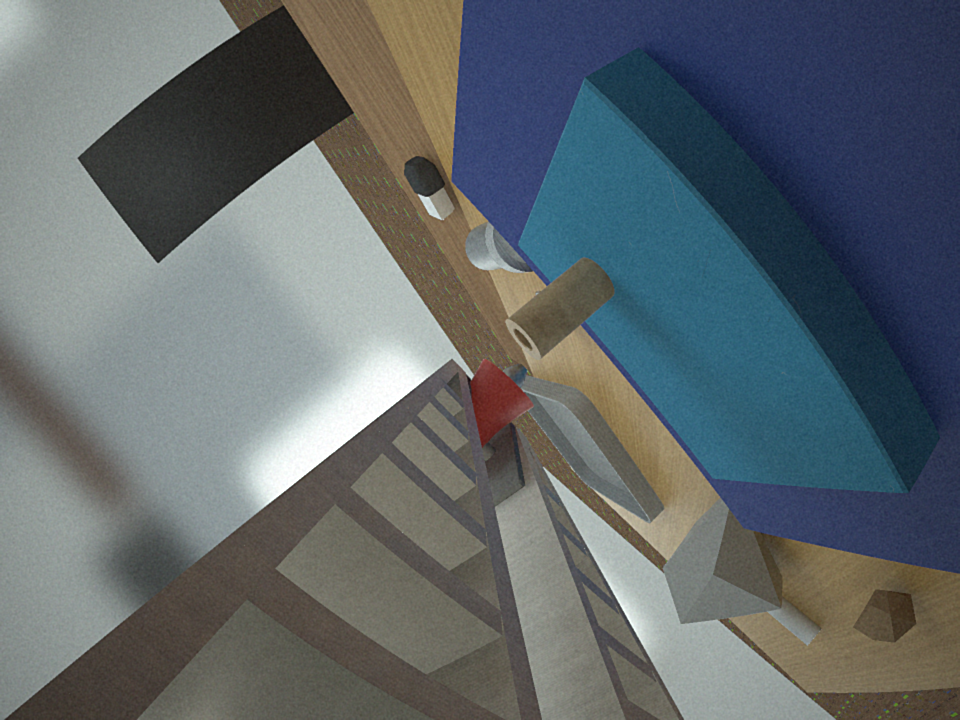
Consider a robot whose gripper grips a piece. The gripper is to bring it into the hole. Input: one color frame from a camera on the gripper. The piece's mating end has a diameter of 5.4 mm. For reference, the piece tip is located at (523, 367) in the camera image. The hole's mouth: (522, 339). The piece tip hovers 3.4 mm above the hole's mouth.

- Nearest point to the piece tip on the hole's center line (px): (511, 349)
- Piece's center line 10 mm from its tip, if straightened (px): (488, 396)
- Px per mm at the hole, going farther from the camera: 1.1
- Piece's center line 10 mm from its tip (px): (492, 400)
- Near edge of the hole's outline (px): (525, 337)
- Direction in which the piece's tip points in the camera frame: [0.69, -0.71, 0.13]
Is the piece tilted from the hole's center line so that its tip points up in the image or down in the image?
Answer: Up
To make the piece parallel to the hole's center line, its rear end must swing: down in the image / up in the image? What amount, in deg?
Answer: Up, 6°
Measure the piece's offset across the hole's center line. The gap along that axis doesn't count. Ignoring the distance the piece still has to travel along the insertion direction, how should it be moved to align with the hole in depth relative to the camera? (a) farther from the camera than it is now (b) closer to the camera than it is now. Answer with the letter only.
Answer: b
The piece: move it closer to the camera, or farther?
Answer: Closer
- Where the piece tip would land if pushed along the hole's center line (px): (535, 357)
